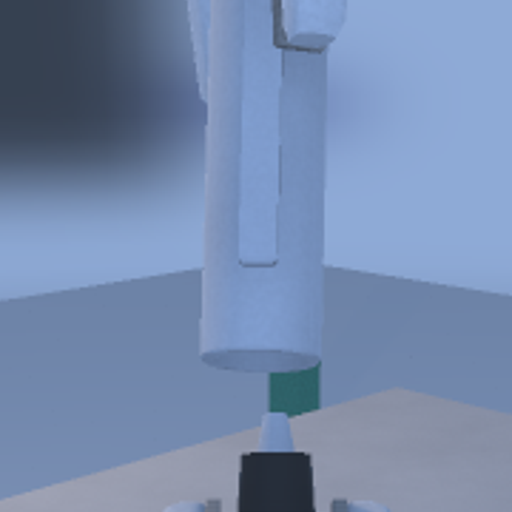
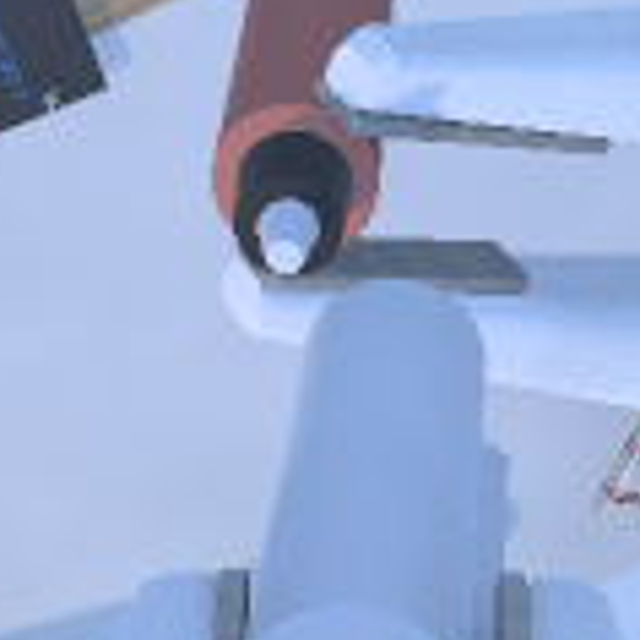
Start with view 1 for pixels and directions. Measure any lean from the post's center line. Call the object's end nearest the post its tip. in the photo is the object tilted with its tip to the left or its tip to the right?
left
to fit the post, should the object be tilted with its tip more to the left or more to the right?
right
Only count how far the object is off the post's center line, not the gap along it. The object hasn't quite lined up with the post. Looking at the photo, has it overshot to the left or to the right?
It has overshot to the left.
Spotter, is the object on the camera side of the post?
Yes
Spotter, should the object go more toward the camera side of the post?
No
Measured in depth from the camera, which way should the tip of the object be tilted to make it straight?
Away from the camera
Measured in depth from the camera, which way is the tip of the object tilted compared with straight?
Toward the camera
